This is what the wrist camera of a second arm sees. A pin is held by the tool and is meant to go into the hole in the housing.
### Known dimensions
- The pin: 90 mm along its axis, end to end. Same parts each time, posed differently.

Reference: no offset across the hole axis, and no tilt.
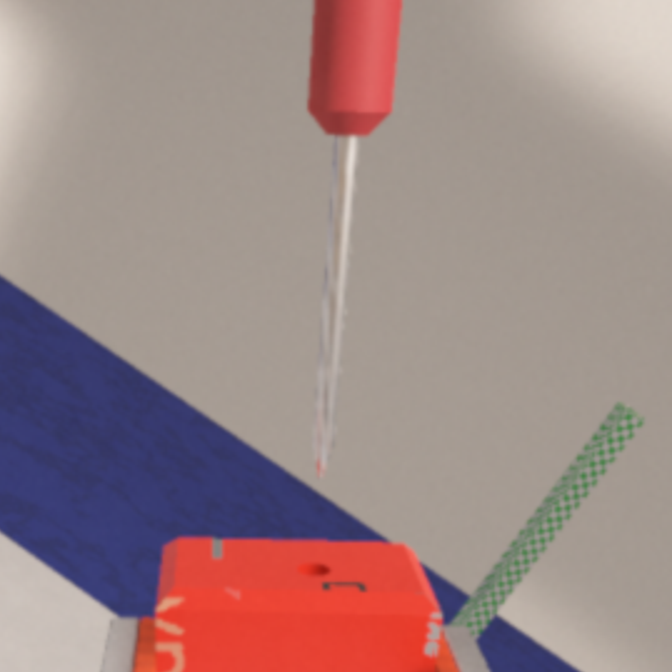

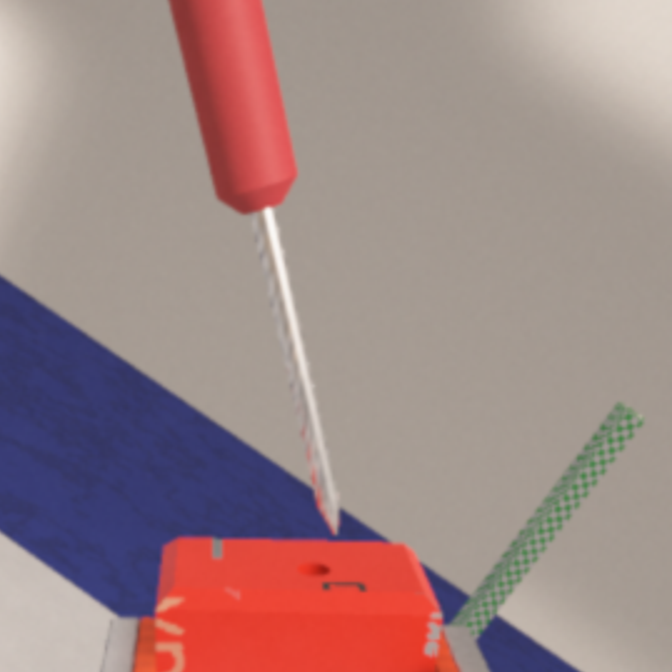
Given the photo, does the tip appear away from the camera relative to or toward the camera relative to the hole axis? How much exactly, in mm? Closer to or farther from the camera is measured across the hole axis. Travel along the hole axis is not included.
Toward, 4.0 mm

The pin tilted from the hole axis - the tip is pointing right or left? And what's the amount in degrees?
Right, 16.6 degrees

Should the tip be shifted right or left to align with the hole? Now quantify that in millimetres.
Left, 2.1 mm

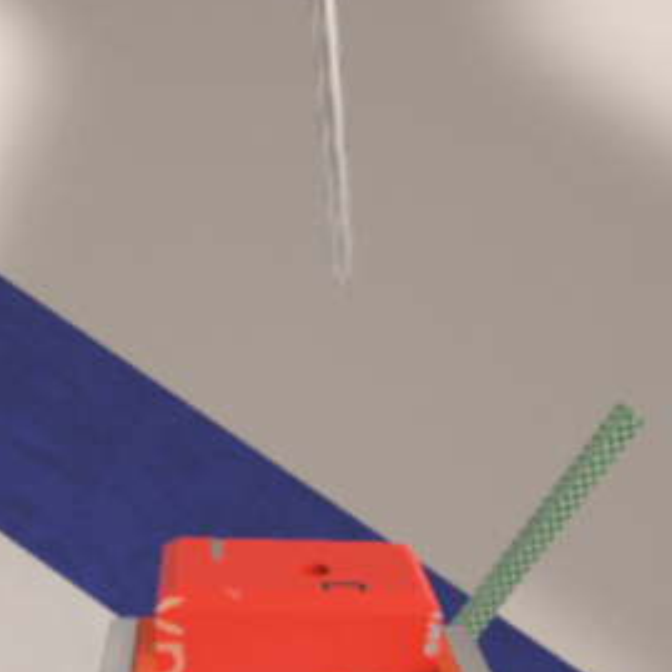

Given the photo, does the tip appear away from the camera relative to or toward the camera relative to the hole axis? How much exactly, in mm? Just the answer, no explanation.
Toward, 0.2 mm

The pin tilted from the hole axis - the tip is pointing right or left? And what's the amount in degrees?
Right, 9.2 degrees

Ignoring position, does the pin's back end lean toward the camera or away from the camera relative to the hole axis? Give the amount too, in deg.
Toward, 8.3 degrees

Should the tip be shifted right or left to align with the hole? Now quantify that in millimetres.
Left, 1.1 mm

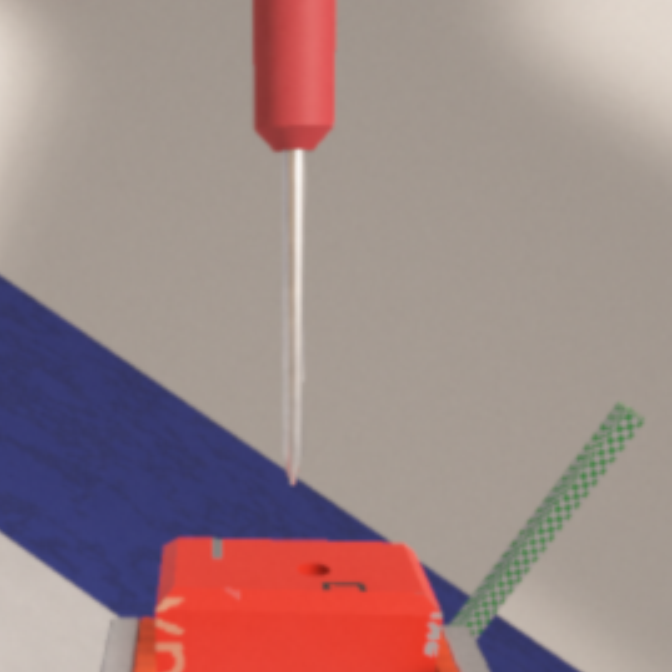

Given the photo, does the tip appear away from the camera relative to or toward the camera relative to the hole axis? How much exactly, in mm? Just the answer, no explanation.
Away, 1.4 mm

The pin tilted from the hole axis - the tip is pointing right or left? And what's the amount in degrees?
Right, 3.5 degrees

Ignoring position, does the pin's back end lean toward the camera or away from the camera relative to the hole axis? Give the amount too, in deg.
Away, 4.5 degrees

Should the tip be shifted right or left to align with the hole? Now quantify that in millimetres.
Right, 3.0 mm

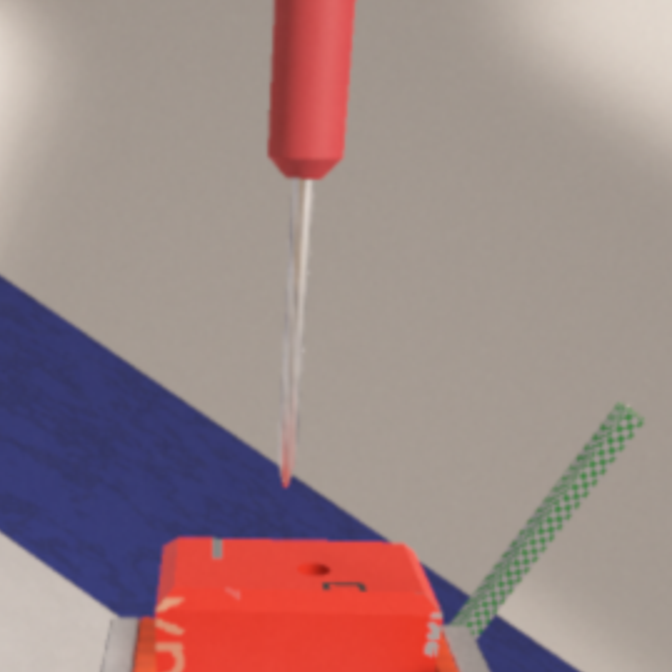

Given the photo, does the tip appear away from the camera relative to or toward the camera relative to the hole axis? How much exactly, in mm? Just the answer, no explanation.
Away, 8.6 mm

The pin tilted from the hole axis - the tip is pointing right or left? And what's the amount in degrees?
0.0 degrees

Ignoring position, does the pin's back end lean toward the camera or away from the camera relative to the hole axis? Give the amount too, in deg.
0.0 degrees

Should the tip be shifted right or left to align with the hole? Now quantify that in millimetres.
Right, 3.9 mm

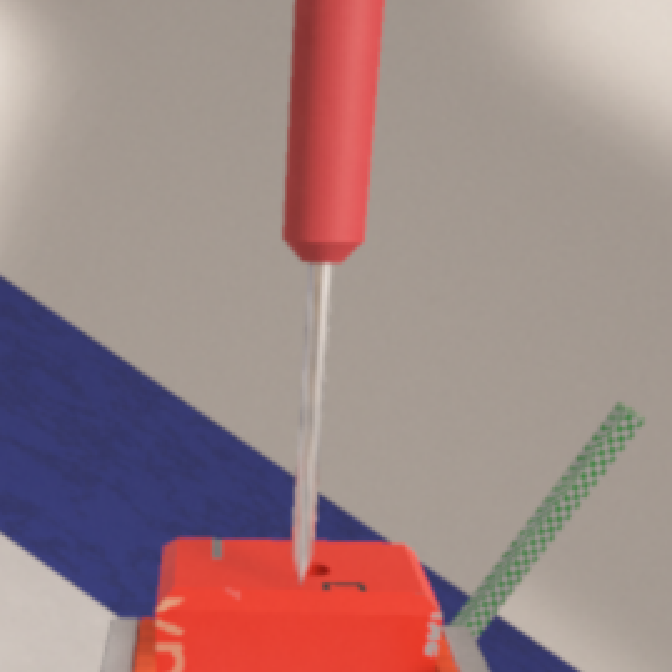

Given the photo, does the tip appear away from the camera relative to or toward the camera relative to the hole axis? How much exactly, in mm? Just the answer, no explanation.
Toward, 4.8 mm

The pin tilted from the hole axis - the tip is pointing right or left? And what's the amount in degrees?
Right, 0.2 degrees

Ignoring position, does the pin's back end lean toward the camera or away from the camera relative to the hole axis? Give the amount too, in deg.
Away, 2.9 degrees

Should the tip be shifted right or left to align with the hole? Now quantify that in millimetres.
Right, 1.4 mm

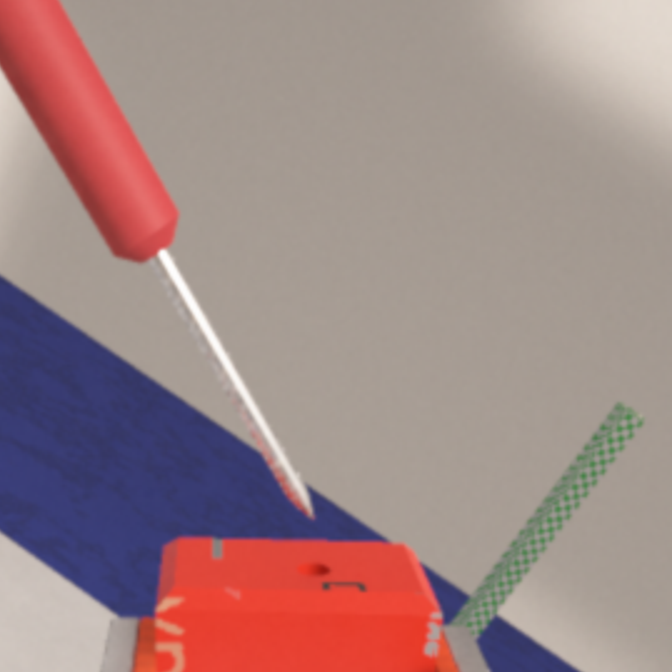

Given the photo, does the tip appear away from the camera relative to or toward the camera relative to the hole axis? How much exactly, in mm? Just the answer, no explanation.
Away, 3.1 mm

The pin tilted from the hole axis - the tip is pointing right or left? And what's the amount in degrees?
Right, 32.2 degrees

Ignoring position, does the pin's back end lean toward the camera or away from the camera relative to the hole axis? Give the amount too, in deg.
Toward, 4.5 degrees

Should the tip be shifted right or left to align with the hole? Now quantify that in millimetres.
Right, 0.6 mm

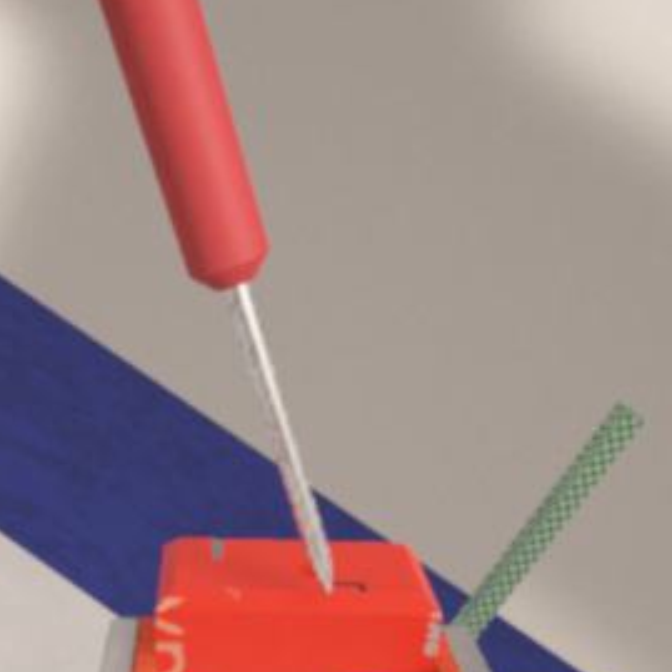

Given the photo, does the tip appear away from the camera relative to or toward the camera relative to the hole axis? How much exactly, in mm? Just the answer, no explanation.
Toward, 7.6 mm

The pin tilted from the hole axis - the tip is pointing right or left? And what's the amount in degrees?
Right, 19.8 degrees

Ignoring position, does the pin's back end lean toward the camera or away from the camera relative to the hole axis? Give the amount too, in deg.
Toward, 2.7 degrees

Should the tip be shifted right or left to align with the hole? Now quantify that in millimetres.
Left, 2.0 mm
